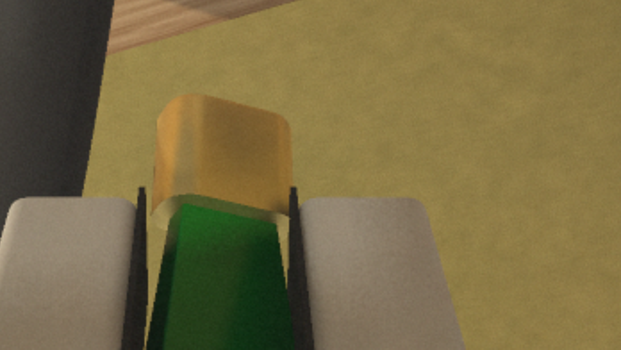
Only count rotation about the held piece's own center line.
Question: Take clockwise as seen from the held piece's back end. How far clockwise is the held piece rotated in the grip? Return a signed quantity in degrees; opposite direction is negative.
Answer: +24
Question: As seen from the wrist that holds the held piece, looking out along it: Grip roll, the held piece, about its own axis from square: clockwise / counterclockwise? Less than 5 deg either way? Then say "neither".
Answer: clockwise
